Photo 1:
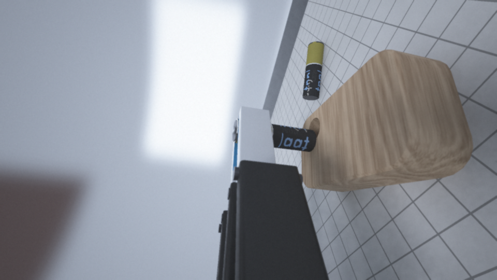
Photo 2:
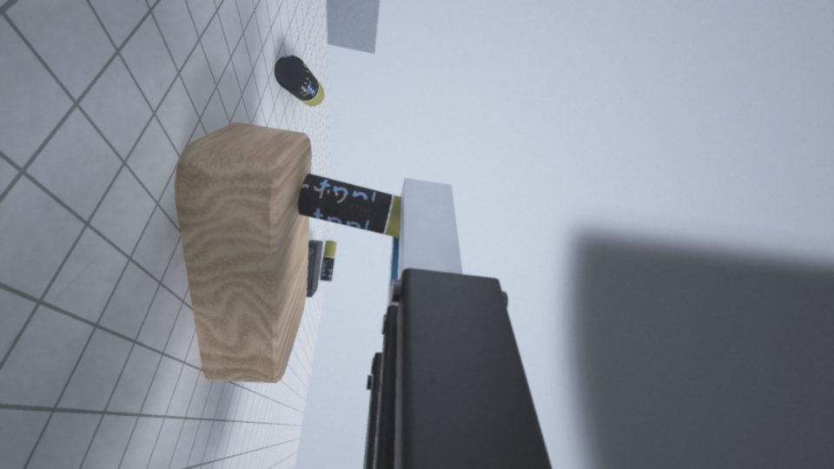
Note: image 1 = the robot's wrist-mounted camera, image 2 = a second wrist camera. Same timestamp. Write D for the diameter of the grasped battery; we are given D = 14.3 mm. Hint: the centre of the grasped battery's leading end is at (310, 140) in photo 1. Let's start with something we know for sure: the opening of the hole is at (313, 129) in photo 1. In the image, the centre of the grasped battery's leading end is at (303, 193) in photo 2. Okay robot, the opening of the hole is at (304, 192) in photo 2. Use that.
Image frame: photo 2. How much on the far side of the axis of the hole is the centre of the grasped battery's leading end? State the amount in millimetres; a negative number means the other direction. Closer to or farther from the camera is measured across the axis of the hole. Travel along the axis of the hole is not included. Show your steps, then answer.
Photo 2: tip at (303, 193), hole at (304, 192)
Photo 1: tip at (310, 140), hole at (313, 129)
Let g be the gap along the axis, d the offset away from photo 2's camera, and s the offset downward in photo 2
s ≈ 0.4 mm
In photo 2 it looks -0.1 mm out along the axis: 0.98 g + 0.17 d = -0.1
In photo 1 it looks 7.6 mm across the axis (down is positive): -1.0 d - 0.06 s = 7.6
Solving: g = 1.2 mm, d = -7.6 mm
Answer: -7.6
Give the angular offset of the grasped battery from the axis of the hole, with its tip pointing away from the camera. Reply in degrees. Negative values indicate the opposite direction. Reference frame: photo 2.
1
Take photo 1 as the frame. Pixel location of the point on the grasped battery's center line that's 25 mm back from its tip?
(274, 136)
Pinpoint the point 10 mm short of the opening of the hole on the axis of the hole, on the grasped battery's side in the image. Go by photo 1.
(299, 127)
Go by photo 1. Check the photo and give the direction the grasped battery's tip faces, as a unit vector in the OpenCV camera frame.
[0.96, 0.12, 0.25]
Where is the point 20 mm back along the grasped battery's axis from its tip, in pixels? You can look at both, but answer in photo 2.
(362, 208)
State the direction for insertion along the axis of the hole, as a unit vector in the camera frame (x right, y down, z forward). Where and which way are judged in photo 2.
[-0.98, -0.12, -0.16]
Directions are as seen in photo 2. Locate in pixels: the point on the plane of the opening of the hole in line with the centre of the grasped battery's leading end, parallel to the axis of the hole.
(299, 193)
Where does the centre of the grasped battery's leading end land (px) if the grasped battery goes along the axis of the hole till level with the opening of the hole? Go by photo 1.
(312, 141)
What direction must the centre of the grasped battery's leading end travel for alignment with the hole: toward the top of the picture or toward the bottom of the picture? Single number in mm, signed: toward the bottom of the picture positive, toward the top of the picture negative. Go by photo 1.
-7.6
